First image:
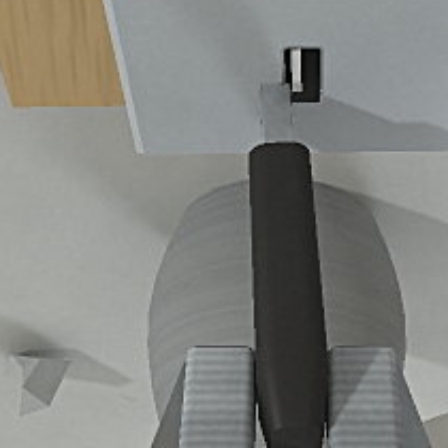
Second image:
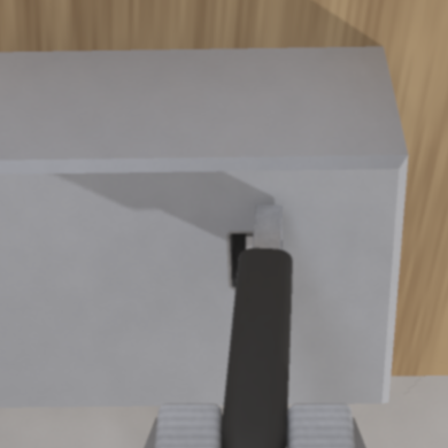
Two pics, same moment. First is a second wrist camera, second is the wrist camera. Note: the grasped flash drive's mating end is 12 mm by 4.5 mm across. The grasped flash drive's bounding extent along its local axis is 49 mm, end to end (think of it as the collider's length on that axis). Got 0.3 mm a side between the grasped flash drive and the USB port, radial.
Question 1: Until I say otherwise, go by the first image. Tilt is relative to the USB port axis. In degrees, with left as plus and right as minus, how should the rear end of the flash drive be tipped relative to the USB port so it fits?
+3°
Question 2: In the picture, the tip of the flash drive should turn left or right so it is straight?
right
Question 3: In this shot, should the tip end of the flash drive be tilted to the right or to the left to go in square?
It should be tilted to the right.
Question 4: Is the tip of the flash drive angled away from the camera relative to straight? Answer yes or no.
yes
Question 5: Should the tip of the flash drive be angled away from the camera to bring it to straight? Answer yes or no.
no
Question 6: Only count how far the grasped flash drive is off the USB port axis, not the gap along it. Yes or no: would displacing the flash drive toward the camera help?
Yes
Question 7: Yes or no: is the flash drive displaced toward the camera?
No
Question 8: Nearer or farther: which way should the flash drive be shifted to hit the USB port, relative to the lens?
Nearer
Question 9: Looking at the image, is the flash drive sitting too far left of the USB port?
Yes
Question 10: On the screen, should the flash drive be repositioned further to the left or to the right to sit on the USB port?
It should be repositioned further to the right.
